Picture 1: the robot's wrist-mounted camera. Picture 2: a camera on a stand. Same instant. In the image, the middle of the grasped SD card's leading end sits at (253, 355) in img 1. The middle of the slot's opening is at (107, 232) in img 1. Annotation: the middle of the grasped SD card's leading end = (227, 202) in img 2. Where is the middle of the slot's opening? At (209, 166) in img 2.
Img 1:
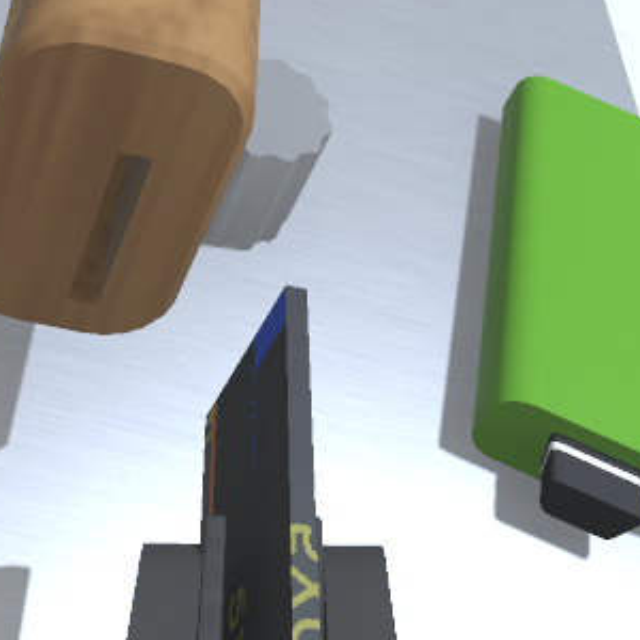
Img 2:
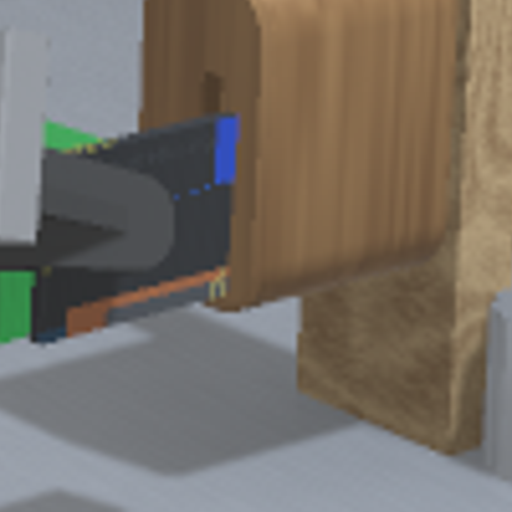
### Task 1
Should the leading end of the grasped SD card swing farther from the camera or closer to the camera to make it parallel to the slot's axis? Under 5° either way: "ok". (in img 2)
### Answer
ok
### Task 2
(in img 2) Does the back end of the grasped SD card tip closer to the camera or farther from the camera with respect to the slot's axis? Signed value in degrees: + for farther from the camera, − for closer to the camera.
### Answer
-2
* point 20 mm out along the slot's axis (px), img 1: (73, 420)
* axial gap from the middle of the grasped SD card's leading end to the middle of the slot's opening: 11.4 mm
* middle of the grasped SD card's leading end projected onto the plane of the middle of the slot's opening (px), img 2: (293, 187)
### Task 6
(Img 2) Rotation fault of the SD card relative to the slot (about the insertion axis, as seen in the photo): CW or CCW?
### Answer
CW
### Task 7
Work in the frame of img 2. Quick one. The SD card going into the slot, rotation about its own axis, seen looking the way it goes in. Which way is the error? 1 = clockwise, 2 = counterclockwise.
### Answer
1
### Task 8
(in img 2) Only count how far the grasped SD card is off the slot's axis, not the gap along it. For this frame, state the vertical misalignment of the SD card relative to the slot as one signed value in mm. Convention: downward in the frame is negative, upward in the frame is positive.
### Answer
-5.1 mm
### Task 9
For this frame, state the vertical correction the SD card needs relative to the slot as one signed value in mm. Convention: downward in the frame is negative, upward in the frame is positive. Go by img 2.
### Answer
+5.1 mm
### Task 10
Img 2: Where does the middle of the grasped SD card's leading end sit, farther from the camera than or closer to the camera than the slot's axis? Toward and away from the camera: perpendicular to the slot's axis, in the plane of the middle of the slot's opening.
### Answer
closer
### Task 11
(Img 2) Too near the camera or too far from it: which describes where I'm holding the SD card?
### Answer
Too near the camera.
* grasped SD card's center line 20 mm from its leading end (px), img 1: (251, 584)
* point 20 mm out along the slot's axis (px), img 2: (93, 193)
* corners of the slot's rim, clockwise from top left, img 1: (118, 151), (153, 159), (97, 304), (66, 298)
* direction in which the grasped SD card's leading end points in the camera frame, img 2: [0.78, -0.11, 0.62]
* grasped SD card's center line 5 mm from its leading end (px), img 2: (199, 210)
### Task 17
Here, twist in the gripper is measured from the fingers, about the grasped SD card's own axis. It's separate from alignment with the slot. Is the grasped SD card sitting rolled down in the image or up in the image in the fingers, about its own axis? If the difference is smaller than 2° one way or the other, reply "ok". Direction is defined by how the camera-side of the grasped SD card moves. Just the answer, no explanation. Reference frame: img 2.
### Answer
down
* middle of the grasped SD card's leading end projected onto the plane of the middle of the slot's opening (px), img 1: (257, 255)
